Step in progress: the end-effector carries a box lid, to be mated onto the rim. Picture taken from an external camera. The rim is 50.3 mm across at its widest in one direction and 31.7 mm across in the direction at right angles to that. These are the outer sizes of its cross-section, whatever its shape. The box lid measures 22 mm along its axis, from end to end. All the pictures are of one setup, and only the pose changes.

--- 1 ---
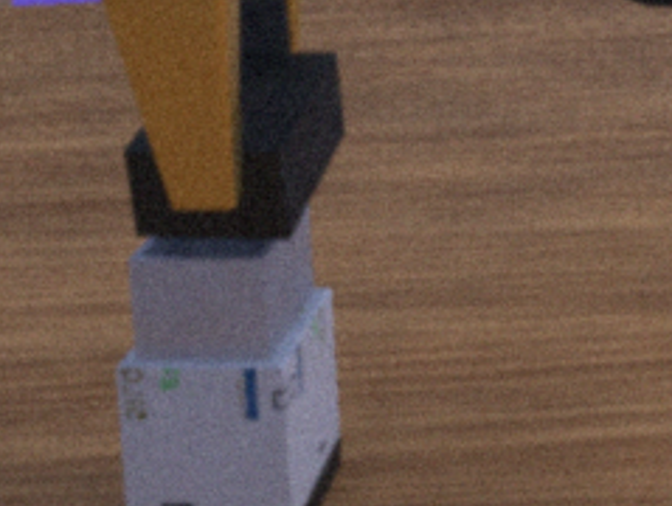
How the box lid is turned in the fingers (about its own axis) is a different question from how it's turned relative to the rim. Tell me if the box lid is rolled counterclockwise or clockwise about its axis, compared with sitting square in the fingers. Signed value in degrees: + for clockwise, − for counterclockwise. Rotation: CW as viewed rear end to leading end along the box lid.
3
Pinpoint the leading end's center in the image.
(245,184)

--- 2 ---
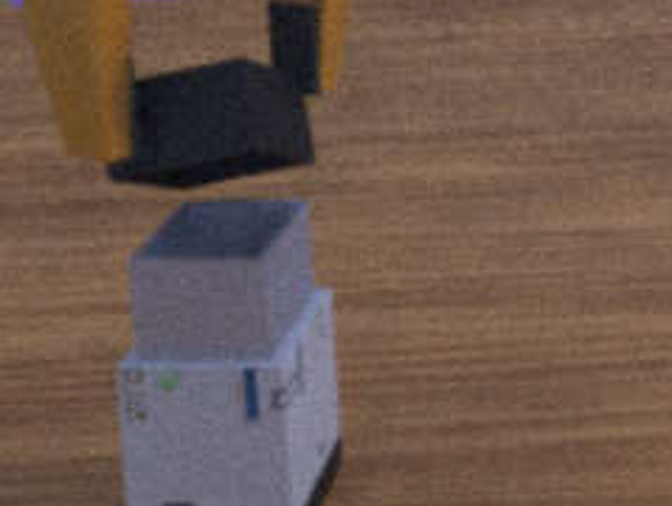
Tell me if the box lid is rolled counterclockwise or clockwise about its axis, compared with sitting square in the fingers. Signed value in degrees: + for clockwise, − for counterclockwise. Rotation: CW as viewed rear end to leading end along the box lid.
-29
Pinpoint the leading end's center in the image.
(217,172)

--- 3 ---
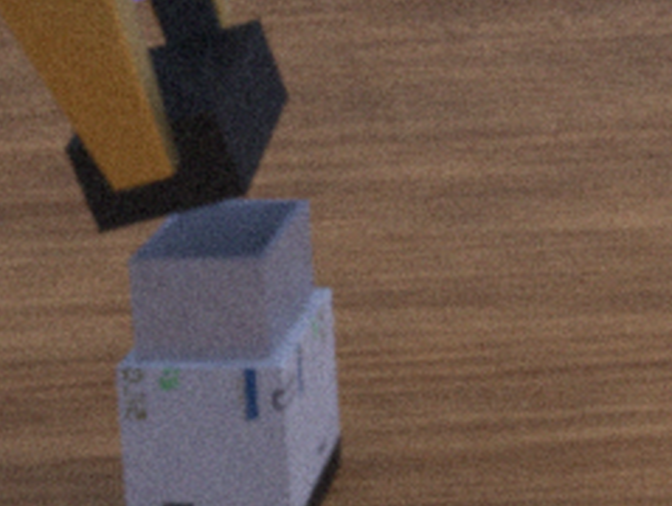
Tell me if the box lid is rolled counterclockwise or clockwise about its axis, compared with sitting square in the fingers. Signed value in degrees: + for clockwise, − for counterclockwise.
0
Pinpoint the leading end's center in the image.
(198,163)

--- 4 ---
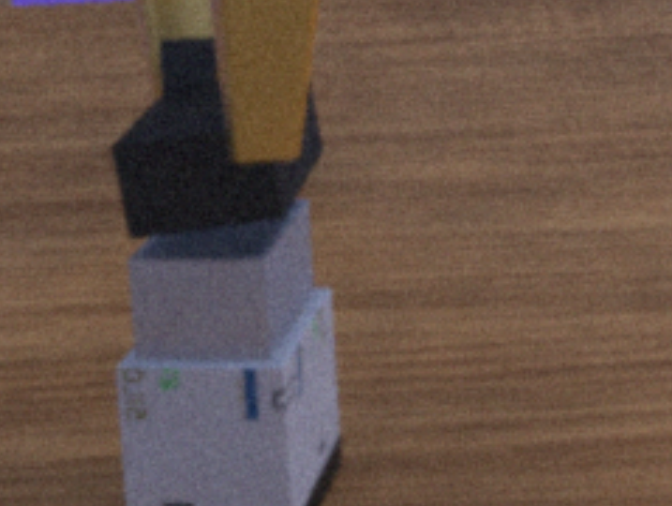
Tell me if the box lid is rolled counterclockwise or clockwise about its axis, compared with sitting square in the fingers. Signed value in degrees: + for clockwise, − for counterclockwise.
27
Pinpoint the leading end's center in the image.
(231,194)

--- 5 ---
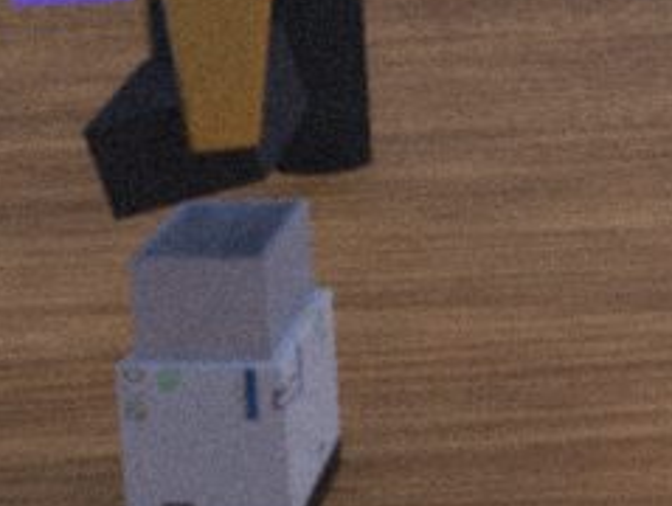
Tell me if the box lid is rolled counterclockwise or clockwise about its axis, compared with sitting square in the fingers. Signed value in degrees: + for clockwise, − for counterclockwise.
21
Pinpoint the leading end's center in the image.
(216,160)

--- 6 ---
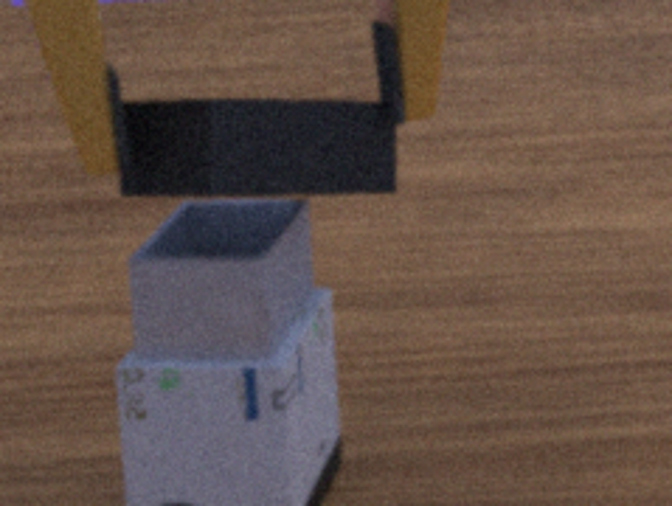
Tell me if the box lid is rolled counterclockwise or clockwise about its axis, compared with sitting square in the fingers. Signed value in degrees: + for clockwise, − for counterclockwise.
-28
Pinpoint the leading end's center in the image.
(258,194)

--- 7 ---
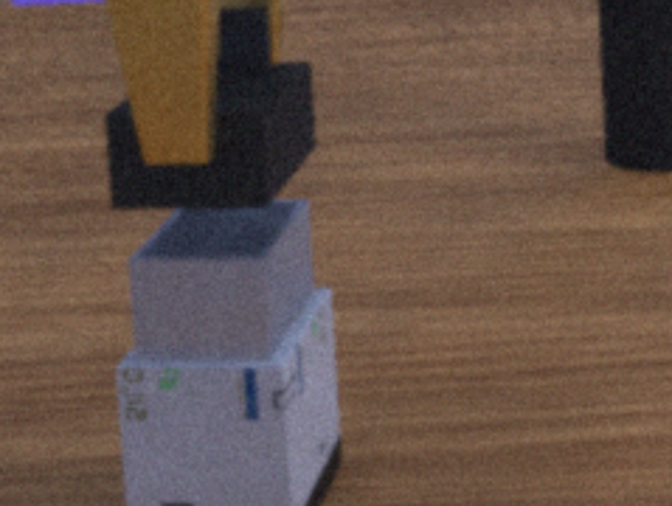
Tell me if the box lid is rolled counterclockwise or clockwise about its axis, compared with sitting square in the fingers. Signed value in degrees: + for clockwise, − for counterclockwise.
0
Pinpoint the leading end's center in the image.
(218,178)

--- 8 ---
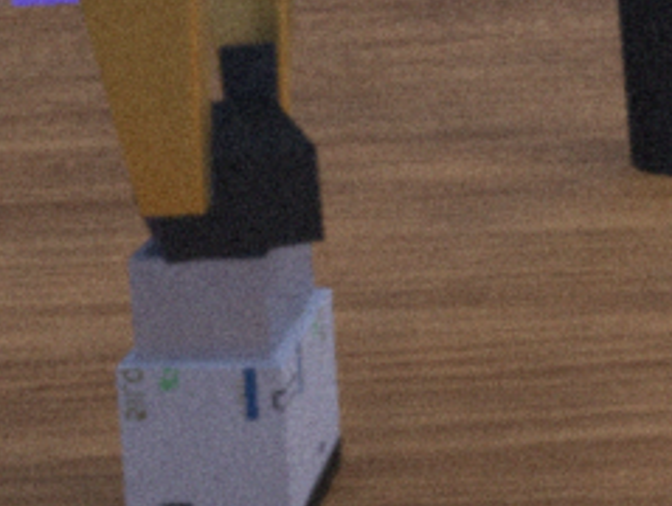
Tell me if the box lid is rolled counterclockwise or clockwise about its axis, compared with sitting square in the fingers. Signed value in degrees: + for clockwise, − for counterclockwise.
-24
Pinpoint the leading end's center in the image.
(225,219)
